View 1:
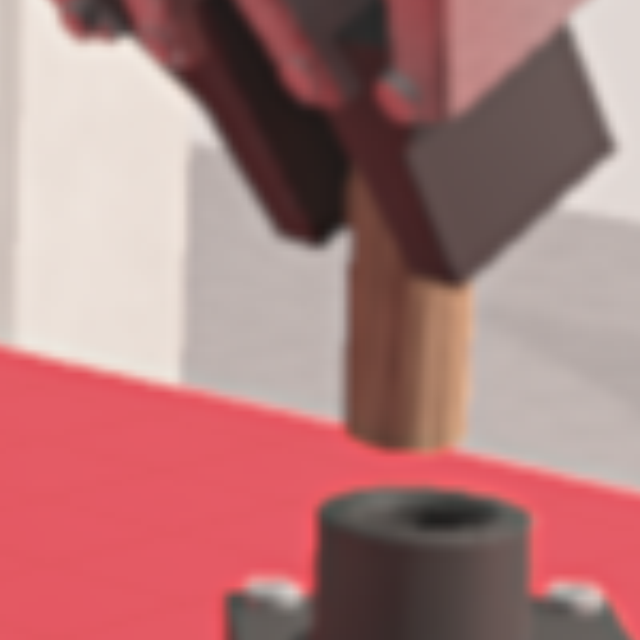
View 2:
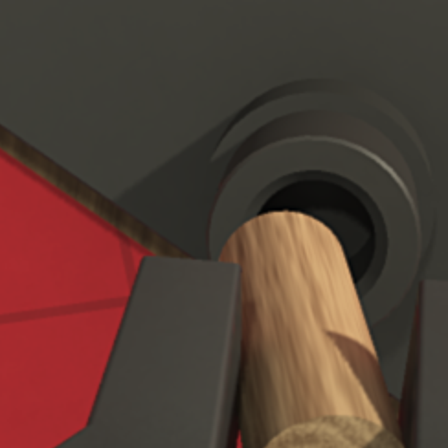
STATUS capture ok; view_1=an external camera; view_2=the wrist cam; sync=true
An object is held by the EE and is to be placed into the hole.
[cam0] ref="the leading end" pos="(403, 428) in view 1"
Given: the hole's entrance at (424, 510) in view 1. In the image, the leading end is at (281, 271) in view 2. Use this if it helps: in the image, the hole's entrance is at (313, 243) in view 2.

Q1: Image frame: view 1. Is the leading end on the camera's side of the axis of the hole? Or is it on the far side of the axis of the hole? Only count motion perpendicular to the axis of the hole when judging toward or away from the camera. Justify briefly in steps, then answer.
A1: View 1: leading end at (403, 428), hole at (424, 510)
View 2: leading end at (281, 271), hole at (313, 243)
Let g be the gap along the axis, d the offset away from view 1's camera, and s the offset to the right in view 1
s ≈ -2.6 mm
In view 1 it looks 8.4 mm out along the axis: 0.97 g + 0.25 d = 8.4
In view 2 it looks -2.9 mm across the axis (right is positive): -0.81 d + 0.58 s = -2.9
Solving: g = 8.2 mm, d = 1.7 mm
So: Far side
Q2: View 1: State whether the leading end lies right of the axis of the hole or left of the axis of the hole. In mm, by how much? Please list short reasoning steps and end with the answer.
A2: Leading end at (403, 428), hole at (424, 510)
Gap along the axis ≈ 8.3 mm
Pushed straight in, it lands at (400, 505)
Its miss has a component of 24.6 px left
Scale that way ≈ 9.54 px/mm
Offset = 24.6 / 9.54 = 2.6 mm
So: 2.6 mm left
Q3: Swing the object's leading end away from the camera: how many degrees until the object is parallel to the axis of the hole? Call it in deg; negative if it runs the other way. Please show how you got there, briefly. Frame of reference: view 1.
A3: If it were straight, the object would be seen about 77° from end-on
It's seen about 65° from end-on
Its rear end leans 77 - 65 = 12° towards the camera, so its leading end points away from the camera
So: -12
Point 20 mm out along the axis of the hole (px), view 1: (433, 323)
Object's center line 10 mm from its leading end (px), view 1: (407, 341)
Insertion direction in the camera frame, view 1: [-0.04, 0.98, 0.19]
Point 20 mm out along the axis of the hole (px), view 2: (306, 298)
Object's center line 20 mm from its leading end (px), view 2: (301, 358)
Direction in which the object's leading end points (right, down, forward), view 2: [-0.12, -0.49, 0.86]
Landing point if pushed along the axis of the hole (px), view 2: (285, 250)
